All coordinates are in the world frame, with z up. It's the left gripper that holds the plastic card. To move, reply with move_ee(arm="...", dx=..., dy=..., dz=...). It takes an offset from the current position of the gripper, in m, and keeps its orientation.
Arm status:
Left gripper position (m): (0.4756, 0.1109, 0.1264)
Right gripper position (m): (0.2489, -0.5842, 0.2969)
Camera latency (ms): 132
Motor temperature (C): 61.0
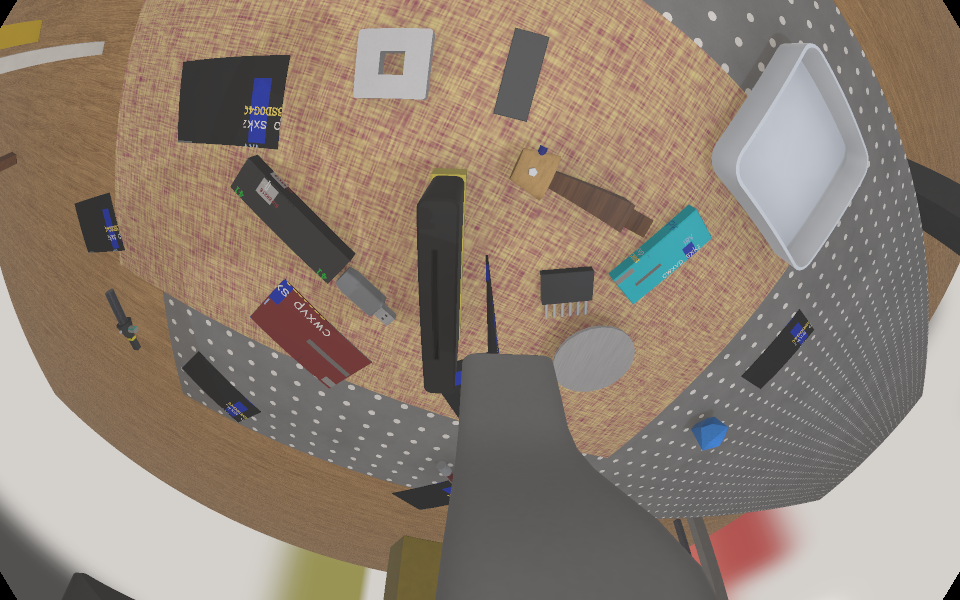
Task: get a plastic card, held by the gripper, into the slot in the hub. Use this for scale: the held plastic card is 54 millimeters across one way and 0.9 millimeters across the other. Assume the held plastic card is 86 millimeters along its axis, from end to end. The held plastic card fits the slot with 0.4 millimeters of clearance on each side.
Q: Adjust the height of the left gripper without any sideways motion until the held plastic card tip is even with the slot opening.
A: move_ee(arm="left", dx=0.0000, dy=0.0000, dz=-0.0027)
